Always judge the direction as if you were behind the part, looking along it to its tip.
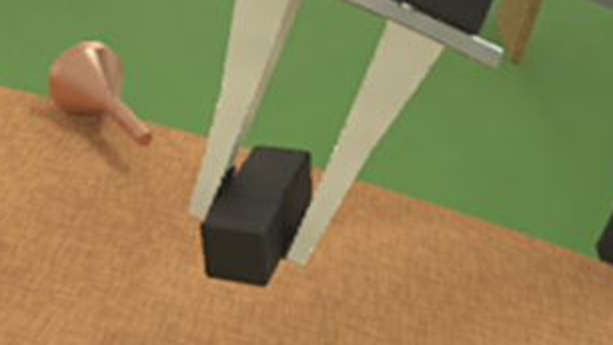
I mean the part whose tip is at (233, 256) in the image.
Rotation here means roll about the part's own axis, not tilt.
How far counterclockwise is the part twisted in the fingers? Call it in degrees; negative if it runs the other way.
-21.6
